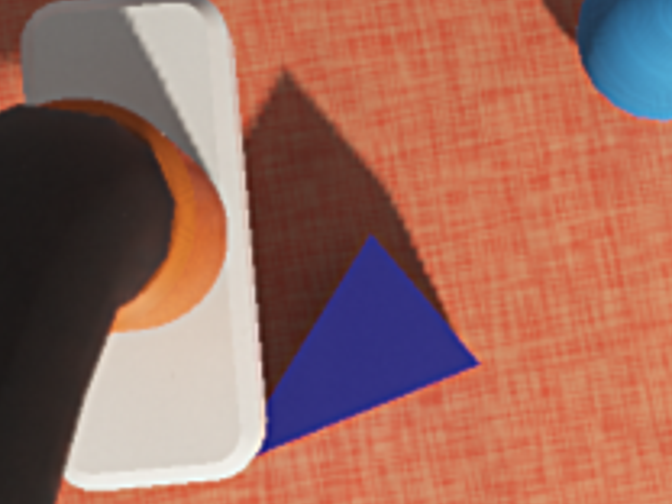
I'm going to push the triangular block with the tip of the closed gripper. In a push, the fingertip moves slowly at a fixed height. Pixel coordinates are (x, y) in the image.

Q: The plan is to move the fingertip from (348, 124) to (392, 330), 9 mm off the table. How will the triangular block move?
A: It slides, and turns clockwise by about 30° (seen from above).

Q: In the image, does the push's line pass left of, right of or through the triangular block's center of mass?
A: Right of it

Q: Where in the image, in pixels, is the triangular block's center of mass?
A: (359, 352)
